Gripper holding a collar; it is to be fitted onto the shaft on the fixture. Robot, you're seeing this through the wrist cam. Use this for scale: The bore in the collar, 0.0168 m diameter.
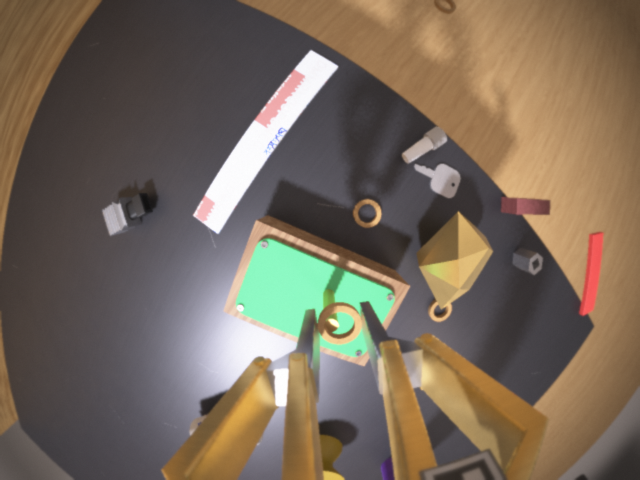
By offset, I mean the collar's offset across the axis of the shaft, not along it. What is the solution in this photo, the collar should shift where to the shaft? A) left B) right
A

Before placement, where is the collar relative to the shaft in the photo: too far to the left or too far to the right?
It's too far to the right.

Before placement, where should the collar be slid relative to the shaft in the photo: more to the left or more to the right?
It should be slid more to the left.

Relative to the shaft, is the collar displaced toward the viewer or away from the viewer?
Toward the viewer
